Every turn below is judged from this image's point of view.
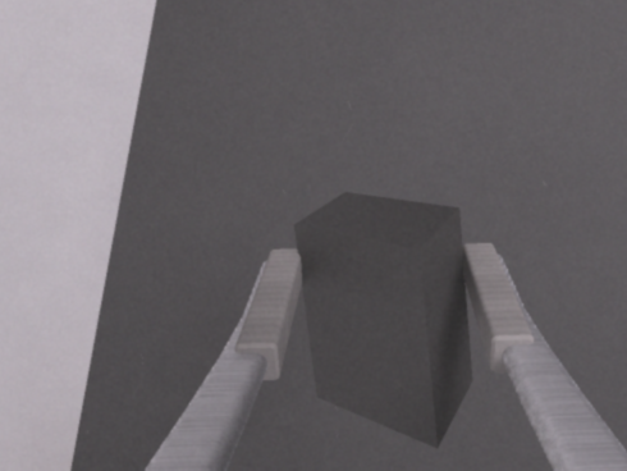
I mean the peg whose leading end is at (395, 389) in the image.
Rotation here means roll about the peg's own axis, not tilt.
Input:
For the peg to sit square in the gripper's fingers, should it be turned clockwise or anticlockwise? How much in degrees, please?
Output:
32° anticlockwise
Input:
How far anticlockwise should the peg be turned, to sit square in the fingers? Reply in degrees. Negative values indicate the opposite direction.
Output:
32
